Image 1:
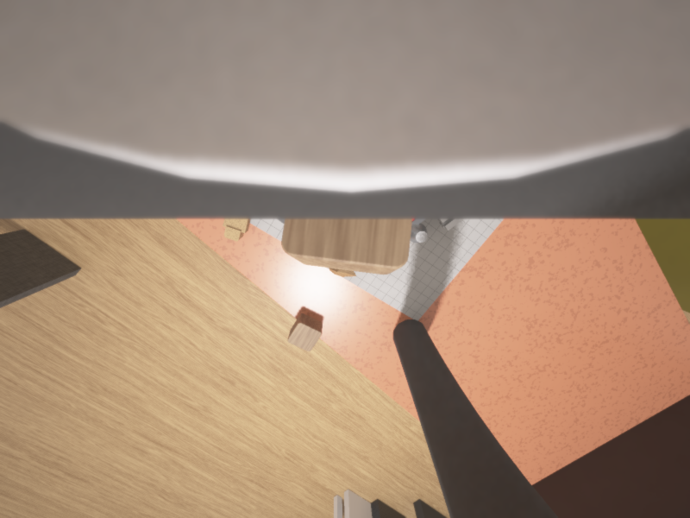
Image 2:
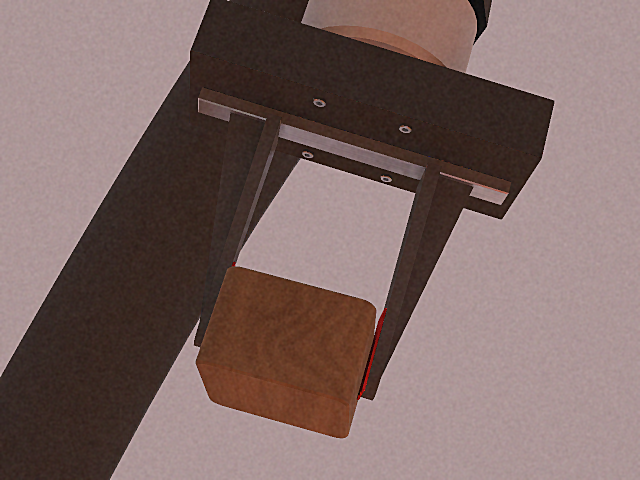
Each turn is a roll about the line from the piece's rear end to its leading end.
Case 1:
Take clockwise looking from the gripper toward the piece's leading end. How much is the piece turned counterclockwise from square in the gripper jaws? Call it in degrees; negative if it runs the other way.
-7
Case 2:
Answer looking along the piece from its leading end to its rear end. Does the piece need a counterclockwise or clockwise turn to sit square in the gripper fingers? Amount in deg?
Clockwise, 7°
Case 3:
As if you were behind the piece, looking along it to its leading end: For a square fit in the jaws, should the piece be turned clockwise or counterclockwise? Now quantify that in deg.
Counterclockwise, 7°
